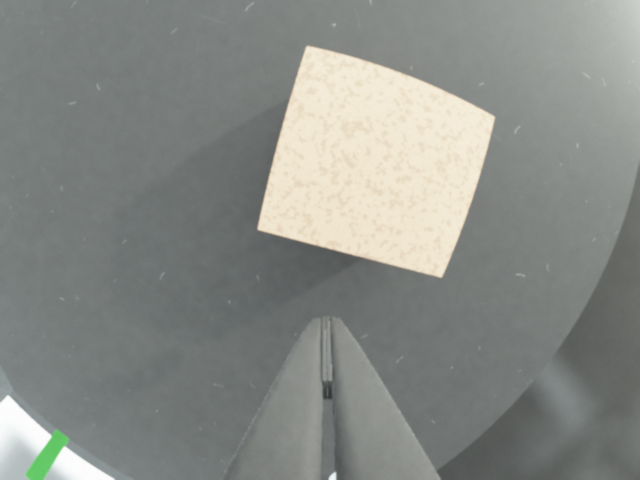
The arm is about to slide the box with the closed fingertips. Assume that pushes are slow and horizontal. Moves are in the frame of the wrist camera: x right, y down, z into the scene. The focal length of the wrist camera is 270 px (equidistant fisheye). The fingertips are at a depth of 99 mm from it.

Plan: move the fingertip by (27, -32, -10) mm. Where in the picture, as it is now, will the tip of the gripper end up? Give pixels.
(405, 240)

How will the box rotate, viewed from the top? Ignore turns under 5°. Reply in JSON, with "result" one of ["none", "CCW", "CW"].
{"result": "CCW"}

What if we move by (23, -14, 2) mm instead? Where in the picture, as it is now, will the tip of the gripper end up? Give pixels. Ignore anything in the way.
(385, 288)

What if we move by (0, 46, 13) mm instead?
(324, 405)

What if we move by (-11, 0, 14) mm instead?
(299, 315)
